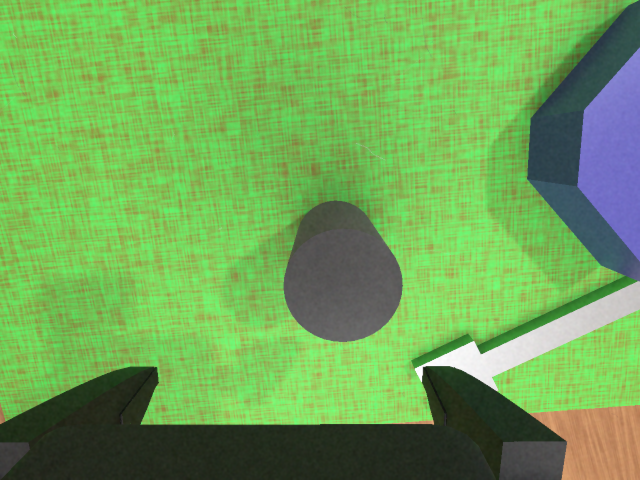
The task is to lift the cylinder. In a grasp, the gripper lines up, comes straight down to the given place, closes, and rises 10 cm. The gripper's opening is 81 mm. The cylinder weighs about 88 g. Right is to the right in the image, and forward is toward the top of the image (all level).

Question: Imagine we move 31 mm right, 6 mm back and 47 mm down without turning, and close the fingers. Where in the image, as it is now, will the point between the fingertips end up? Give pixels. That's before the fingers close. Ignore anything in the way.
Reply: (371, 327)

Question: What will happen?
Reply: A finger catches its edge, and pushes it aside.
